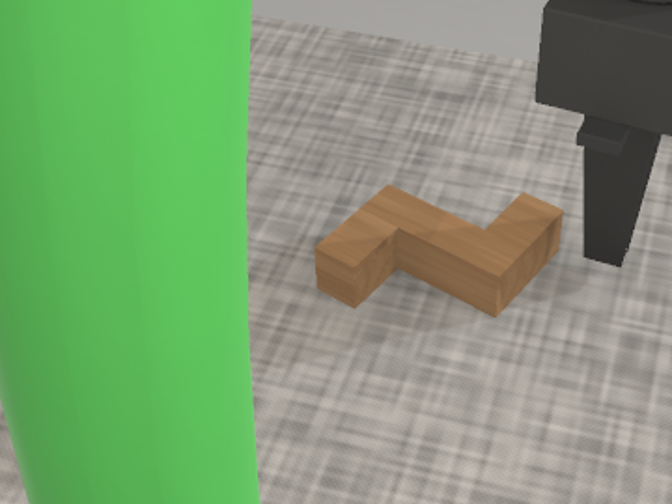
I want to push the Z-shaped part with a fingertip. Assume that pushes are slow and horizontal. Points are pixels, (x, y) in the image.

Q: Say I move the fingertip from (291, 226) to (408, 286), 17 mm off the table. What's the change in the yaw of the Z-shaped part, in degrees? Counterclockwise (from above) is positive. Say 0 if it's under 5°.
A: 36
